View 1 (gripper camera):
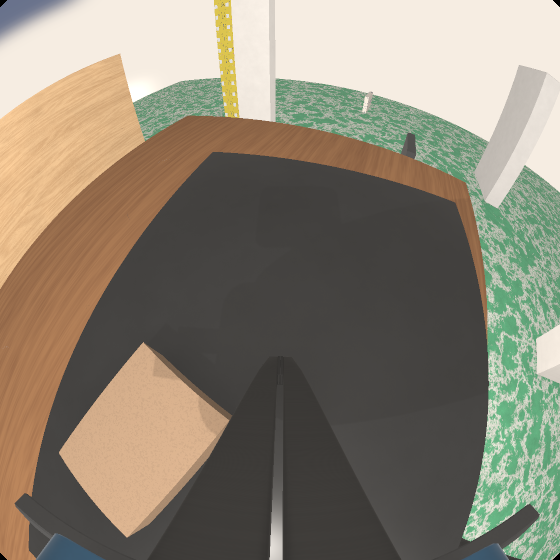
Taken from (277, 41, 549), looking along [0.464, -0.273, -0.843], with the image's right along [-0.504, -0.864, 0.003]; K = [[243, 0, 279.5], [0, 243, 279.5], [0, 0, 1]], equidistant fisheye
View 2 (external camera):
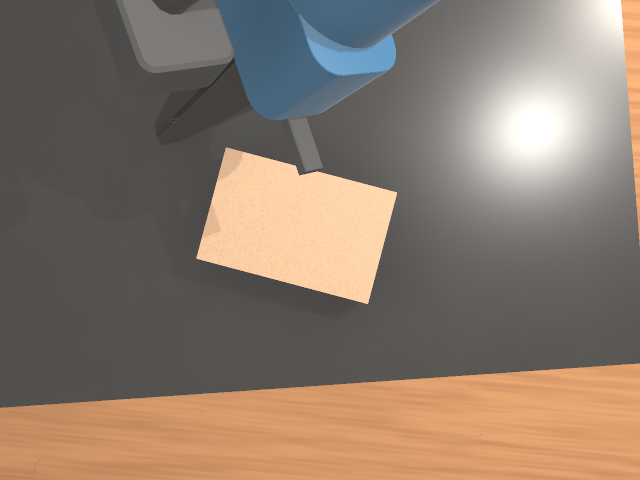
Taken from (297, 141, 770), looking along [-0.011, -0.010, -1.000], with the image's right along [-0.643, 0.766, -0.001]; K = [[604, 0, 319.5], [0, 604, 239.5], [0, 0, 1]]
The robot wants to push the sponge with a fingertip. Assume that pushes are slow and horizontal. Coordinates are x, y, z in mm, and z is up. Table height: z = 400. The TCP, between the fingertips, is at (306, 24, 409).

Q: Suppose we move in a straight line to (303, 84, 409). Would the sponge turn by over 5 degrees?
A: No

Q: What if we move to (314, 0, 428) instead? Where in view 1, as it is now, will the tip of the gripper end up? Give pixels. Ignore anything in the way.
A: (311, 317)

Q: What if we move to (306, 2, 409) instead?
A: (311, 342)

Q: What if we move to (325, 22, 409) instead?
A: (267, 332)

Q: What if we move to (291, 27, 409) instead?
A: (288, 384)

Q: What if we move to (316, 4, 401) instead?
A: (299, 334)
